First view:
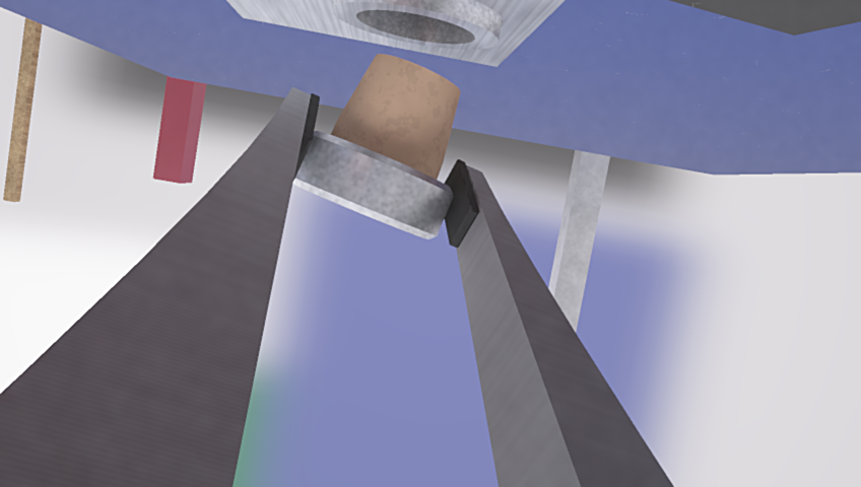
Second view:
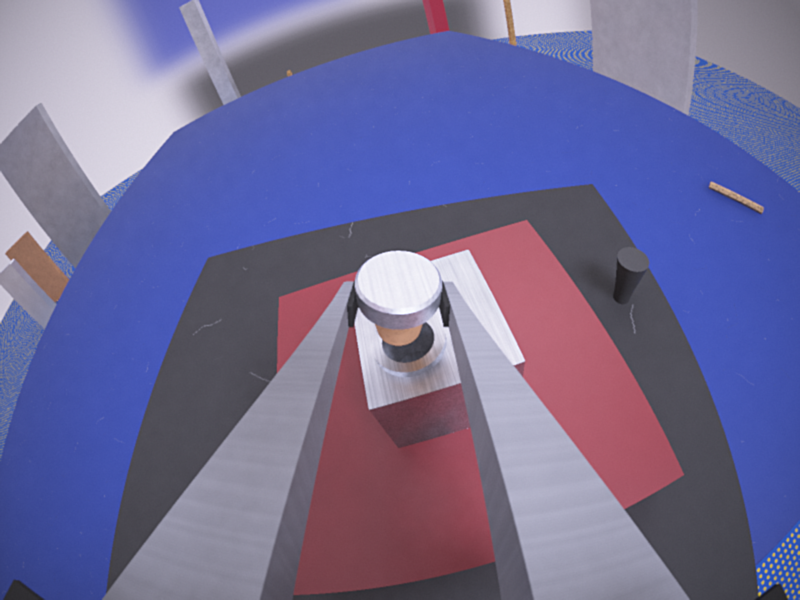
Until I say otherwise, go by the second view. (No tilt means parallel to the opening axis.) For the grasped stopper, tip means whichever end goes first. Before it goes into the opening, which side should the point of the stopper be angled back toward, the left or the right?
It should be angled back toward the right.

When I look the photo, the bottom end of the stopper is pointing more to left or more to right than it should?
left

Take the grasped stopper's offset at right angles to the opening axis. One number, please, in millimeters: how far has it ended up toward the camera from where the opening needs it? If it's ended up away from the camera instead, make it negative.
-1 mm

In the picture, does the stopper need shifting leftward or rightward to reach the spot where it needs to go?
It needs shifting rightward.

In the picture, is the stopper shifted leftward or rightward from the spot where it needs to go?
It's shifted leftward.

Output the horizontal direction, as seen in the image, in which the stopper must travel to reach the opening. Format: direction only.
right
